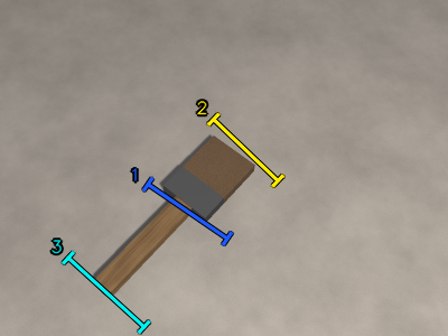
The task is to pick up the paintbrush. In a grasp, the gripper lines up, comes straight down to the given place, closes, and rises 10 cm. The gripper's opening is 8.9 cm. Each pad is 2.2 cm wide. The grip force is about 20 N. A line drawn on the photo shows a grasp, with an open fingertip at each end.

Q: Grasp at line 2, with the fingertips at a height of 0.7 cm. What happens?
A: It slips out as the fingers close.
